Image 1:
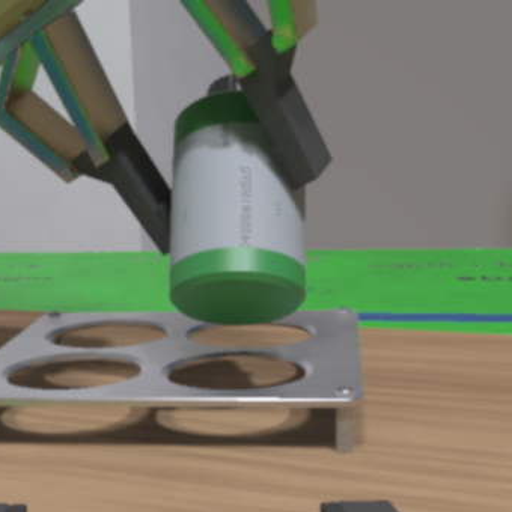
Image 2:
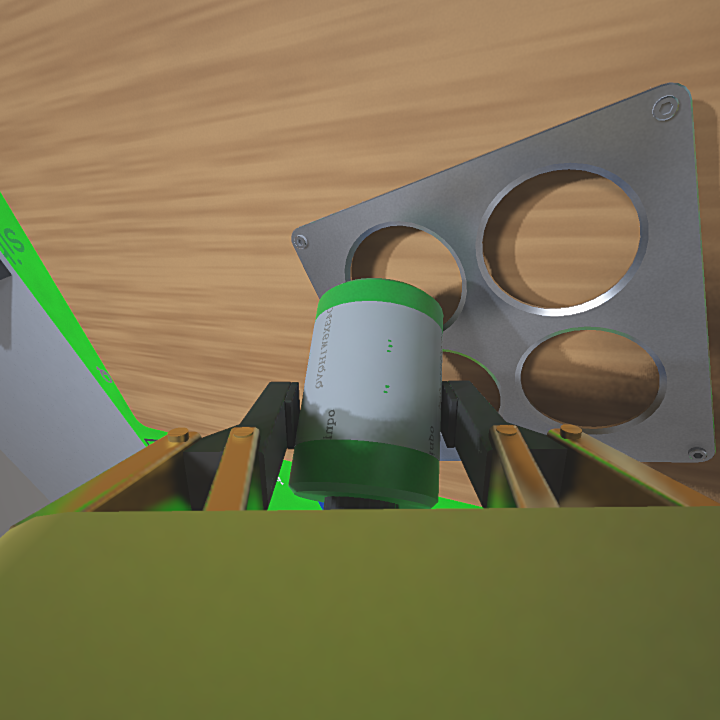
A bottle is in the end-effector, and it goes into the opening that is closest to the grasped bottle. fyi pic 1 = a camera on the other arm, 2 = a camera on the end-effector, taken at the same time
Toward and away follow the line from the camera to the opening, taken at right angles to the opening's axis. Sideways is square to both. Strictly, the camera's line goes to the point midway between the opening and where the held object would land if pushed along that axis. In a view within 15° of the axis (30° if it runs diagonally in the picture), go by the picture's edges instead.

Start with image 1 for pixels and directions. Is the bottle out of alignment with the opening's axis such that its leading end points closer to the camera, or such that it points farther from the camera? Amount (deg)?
Closer, 33 deg
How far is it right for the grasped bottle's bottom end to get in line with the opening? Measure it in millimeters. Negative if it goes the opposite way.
-0.7
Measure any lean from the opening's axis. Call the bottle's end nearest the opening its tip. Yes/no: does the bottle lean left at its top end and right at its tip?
no
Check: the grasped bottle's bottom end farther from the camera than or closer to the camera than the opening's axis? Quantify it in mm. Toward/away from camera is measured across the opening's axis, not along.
Closer, 0.5 mm
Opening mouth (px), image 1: (236,369)
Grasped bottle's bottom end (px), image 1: (237,303)
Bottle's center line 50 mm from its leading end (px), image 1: (238,164)
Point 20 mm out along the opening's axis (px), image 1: (235,310)
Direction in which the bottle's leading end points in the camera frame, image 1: [-0.03, 0.97, -0.23]
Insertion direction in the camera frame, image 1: [0.05, 0.94, 0.33]
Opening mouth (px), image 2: (402,285)
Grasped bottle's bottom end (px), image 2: (380,311)
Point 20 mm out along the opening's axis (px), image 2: (384,308)
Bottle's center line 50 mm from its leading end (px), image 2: (366,450)
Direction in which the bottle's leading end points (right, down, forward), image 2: [0.10, -0.91, 0.40]
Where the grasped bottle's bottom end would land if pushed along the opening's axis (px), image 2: (400,284)
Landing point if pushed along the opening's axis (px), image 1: (238,369)
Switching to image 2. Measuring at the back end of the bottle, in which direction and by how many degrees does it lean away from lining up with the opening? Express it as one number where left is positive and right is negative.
-27°
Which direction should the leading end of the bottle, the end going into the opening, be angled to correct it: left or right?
right
